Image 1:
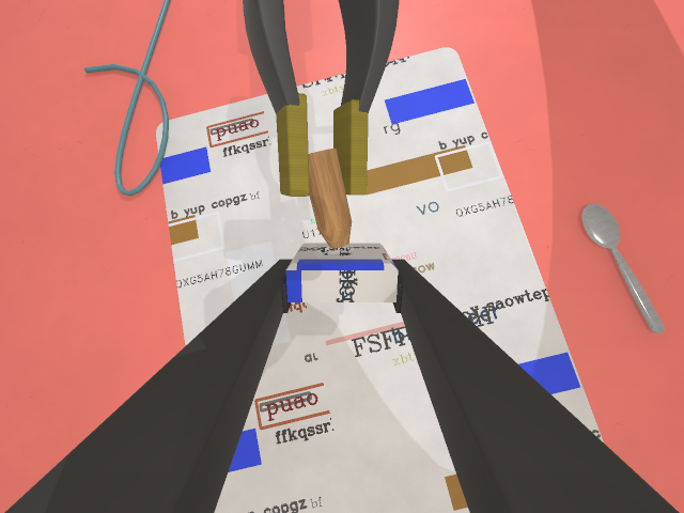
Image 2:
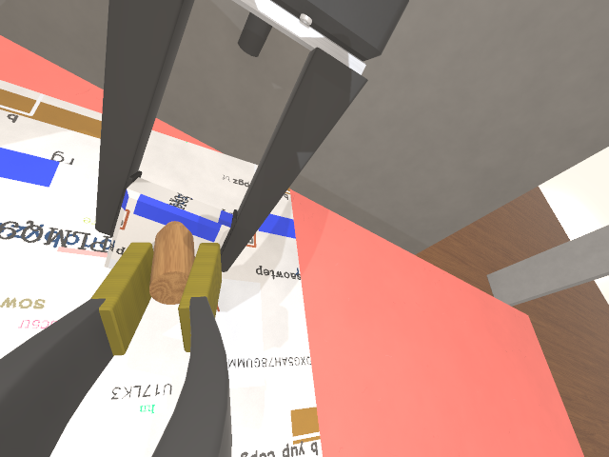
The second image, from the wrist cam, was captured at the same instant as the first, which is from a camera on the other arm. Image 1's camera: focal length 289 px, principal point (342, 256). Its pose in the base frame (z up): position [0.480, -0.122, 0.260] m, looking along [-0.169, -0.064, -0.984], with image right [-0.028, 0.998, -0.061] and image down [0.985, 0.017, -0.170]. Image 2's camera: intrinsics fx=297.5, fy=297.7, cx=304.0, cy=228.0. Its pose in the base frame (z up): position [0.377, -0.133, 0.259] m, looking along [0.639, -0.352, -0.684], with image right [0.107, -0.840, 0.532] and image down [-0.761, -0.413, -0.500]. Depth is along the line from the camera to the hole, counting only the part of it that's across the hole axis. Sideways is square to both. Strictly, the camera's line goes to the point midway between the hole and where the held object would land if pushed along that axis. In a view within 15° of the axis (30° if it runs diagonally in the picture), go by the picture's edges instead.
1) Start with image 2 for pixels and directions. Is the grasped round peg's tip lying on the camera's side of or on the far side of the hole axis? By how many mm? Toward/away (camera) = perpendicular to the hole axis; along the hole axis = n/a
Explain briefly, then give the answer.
Image 2: tip at (175, 229), hole at (169, 254)
Image 1: tip at (339, 245), hole at (337, 251)
Let g be the gap along the axis, d the offset away from image 2's camera, and s the offset to the right in image 2
s ≈ -2.7 mm
In image 2 it looks -10.8 mm out along the axis: 0.6 g + 0.8 d + 0.01 s = -10.8
In image 1 it looks 2.6 mm out along the axis: 0.97 g + 0.24 d + 0.02 s = 2.6
Solving: g = 7.5 mm, d = -19.1 mm
So: camera's side, 19.1 mm
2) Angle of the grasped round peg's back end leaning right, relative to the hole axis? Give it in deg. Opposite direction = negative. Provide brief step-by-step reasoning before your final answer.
Tip at (175, 229)
30 mm back along its center line: (174, 272)
If it were straight, that would be at (153, 270)
The difference has a component of 19.3 px right
At about 2.99 px/mm, that's 19.3 / 2.99 = 6.5 mm
Its back end leans asin(6.5 / 30) = 13° that way, so its tip points left
So: 13
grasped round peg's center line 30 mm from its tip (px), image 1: (323, 174)
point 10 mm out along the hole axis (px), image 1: (337, 231)
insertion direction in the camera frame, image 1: [0.00, 0.97, 0.26]
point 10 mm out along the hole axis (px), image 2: (163, 266)
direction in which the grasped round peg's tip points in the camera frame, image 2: [-0.33, -0.52, 0.79]
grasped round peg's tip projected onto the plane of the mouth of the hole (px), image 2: (179, 221)
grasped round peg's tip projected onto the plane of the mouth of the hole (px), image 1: (339, 261)
